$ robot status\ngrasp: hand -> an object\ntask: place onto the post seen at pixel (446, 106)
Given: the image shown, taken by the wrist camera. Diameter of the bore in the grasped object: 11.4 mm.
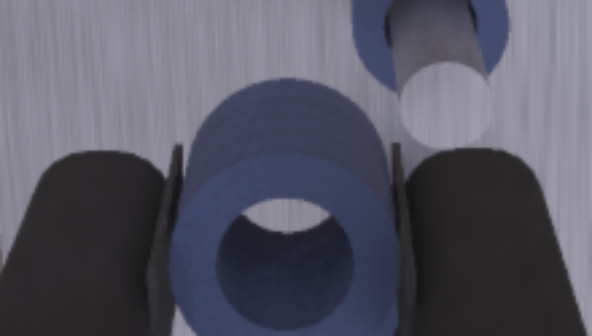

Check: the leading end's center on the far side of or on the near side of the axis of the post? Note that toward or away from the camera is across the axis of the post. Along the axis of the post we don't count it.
Near side

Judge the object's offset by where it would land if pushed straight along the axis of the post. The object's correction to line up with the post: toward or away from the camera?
Away

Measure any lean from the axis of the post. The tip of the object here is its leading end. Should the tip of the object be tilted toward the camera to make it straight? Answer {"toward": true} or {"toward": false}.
{"toward": true}

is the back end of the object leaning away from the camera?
no

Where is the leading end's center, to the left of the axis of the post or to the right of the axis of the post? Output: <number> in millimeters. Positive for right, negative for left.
-16.3

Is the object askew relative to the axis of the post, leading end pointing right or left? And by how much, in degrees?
Left, 1 degree

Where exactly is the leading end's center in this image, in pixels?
(287, 174)

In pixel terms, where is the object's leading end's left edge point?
(187, 182)

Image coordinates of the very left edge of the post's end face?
(399, 109)

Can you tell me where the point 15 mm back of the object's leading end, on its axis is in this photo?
(285, 248)

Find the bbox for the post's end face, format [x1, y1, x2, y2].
[399, 62, 493, 149]

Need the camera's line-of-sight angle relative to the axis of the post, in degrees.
26 degrees

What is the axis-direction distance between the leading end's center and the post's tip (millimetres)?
16.3 mm

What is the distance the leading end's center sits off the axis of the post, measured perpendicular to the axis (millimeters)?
16.5 mm
